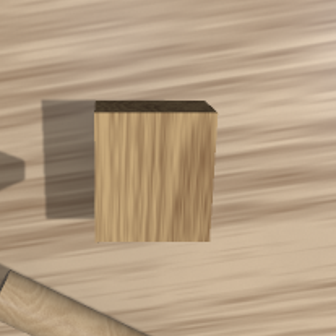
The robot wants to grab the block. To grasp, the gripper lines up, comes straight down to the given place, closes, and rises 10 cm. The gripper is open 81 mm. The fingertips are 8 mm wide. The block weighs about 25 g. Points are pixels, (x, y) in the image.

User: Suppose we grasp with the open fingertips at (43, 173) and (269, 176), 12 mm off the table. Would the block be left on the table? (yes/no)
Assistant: no
